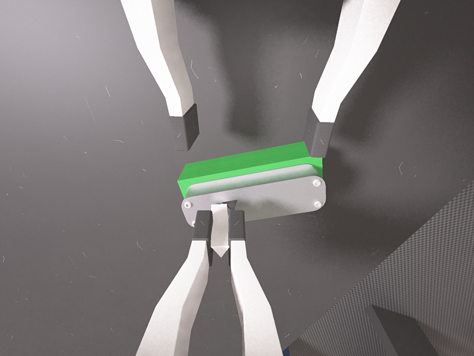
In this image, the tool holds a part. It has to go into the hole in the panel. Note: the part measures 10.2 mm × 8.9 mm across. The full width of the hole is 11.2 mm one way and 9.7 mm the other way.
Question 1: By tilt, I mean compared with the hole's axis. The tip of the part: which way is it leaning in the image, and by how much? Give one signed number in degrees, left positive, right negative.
6°
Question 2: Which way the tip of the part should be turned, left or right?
It should be turned to the right.
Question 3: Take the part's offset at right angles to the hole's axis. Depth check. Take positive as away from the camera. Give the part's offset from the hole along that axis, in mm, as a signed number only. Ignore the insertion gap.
+2.0
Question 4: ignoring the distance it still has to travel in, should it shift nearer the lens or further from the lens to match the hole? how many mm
nearer the lens, 2.0 mm
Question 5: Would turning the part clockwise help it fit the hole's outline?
No.
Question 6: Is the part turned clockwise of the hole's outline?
Yes.
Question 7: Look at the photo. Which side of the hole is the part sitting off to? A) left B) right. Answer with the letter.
A
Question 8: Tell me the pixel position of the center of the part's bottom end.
(219, 207)
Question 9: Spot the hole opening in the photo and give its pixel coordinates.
(231, 204)
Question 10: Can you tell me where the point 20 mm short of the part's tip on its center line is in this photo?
(220, 227)
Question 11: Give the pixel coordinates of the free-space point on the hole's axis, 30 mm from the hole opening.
(228, 236)
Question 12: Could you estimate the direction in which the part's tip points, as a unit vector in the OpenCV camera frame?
[-0.09, -0.49, 0.87]
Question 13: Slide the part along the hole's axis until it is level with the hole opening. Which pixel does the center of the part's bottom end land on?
(219, 205)
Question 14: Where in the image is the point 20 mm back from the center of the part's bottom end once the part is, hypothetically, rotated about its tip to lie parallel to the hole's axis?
(216, 227)
